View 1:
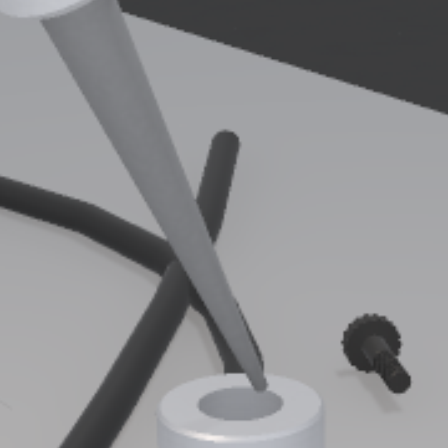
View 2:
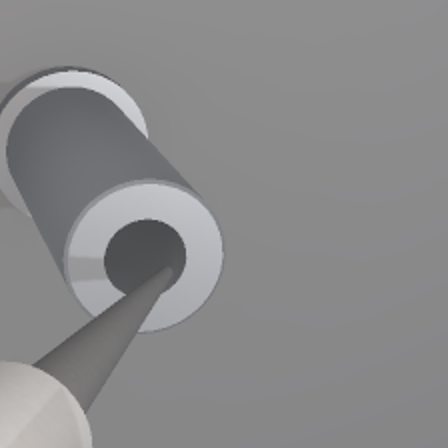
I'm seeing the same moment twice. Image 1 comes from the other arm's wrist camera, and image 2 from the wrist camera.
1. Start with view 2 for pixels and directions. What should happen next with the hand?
Tilt the grasped dropper's tail end 26° right, pivoting on its leading end. Shift the grasped dropper 1.9 mm left and 1.0 mm toward the top of the picture. Then slide it straight in.
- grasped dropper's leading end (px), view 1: (261, 387)
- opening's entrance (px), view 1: (240, 403)
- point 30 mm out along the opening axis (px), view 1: (232, 103)
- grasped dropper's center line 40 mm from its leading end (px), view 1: (100, 54)
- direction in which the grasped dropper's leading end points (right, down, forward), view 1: [0.34, 0.74, 0.58]
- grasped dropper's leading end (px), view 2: (166, 272)
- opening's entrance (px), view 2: (145, 258)
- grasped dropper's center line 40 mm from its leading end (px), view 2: (46, 402)
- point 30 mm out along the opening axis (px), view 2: (218, 365)
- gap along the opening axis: 1.4 mm
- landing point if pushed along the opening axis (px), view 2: (163, 268)
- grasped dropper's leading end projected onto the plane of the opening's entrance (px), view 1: (261, 401)
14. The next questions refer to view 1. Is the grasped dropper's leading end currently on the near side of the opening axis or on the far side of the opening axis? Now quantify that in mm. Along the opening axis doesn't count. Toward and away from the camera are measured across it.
far side, 0.5 mm
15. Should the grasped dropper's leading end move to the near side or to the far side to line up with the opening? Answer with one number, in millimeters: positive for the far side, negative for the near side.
-0.5
